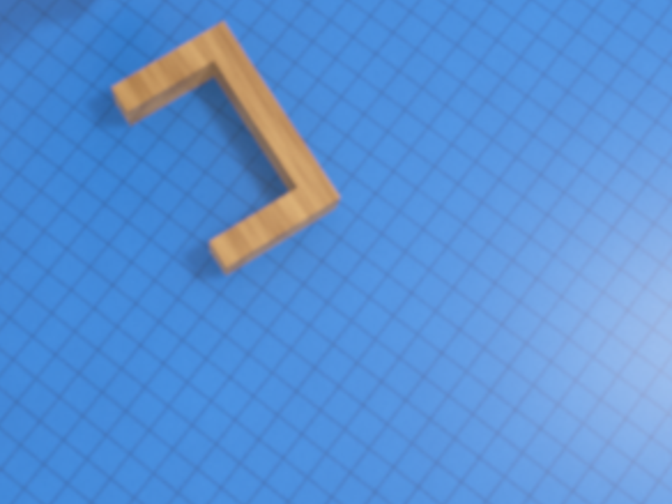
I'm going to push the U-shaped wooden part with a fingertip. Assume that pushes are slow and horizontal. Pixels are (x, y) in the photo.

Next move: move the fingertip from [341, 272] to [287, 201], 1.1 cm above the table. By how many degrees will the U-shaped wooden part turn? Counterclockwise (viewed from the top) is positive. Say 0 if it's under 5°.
0
